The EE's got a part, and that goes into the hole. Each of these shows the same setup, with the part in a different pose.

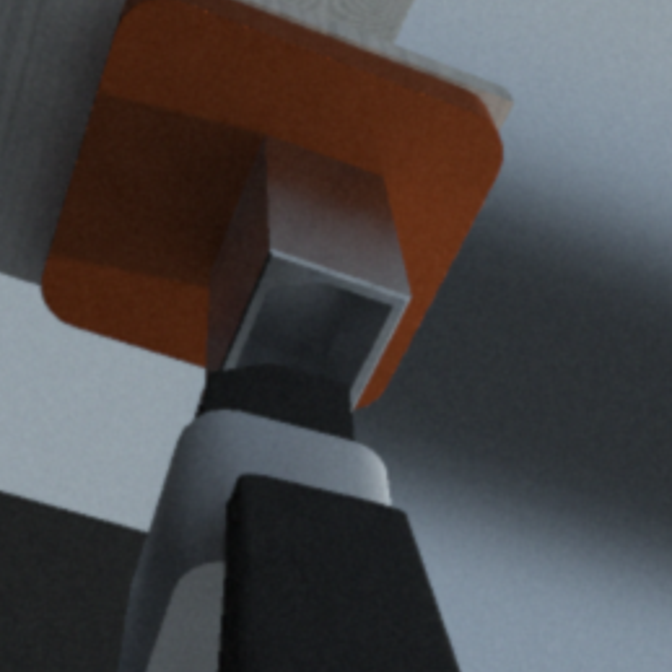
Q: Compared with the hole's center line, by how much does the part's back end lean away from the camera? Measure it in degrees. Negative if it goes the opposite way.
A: -3

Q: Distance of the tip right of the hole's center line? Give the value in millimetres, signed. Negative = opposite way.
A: -5.5

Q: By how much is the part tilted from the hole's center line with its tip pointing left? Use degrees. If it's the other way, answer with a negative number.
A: -1
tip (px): (255, 441)

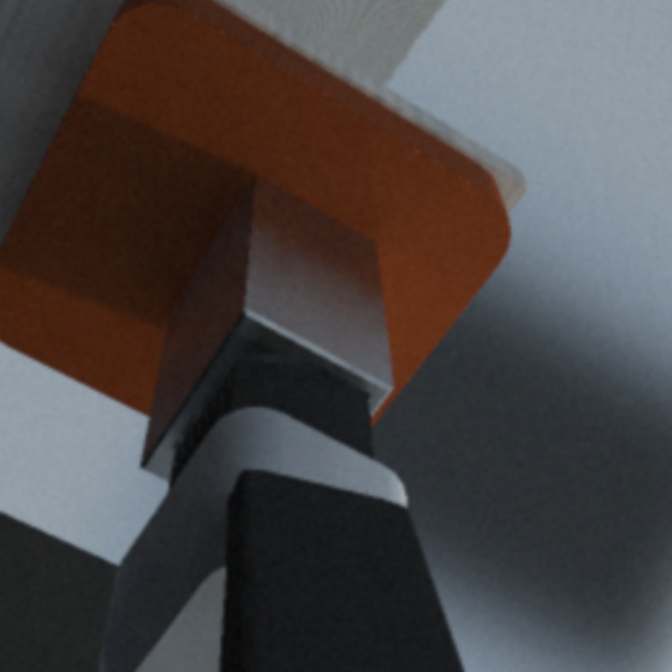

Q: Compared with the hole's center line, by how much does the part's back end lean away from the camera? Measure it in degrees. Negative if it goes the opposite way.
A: 0

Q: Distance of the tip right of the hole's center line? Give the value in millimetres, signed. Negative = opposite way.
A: 0.0

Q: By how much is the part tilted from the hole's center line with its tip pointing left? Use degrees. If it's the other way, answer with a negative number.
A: 0
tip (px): (262, 437)

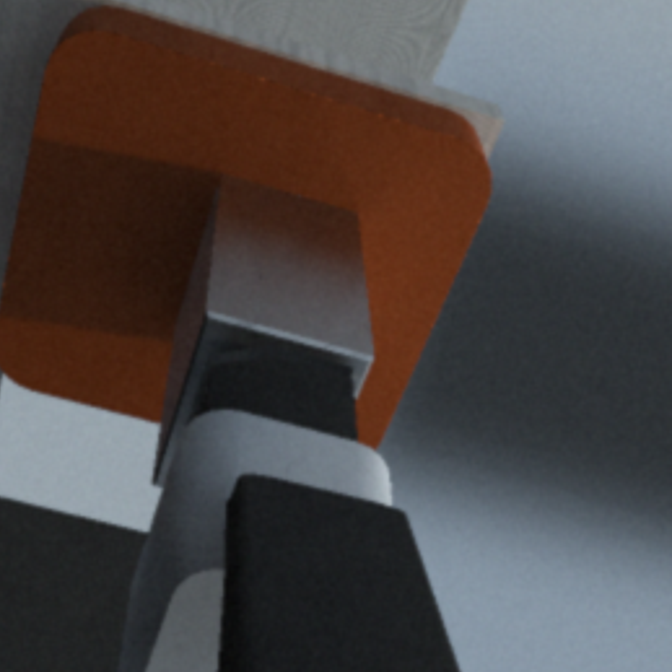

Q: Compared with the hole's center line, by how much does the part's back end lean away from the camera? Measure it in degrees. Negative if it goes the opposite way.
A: 0

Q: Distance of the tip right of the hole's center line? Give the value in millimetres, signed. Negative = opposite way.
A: 0.1

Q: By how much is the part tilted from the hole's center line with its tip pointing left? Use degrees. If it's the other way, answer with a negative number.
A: 0
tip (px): (259, 433)

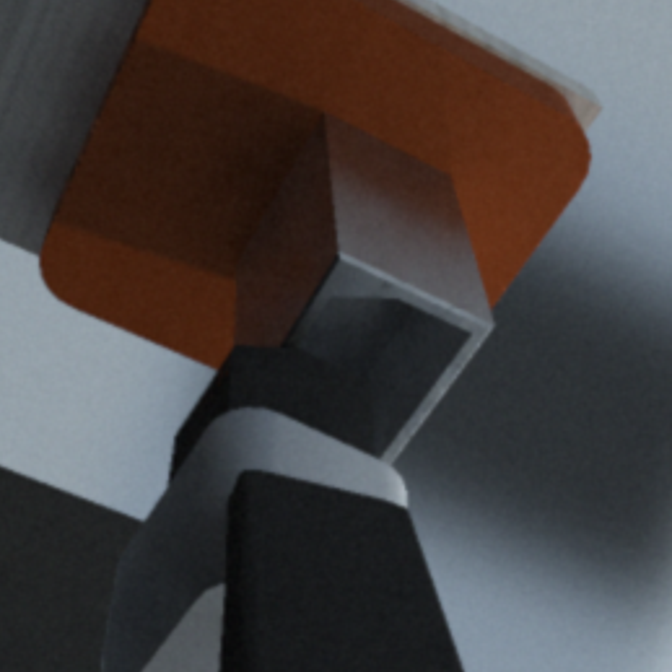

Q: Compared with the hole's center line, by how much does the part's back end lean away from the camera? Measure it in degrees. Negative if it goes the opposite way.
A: 2

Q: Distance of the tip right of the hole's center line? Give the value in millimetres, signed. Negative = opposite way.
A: -9.3

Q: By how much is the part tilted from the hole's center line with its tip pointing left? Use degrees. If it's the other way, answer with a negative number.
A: -2
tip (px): (263, 417)
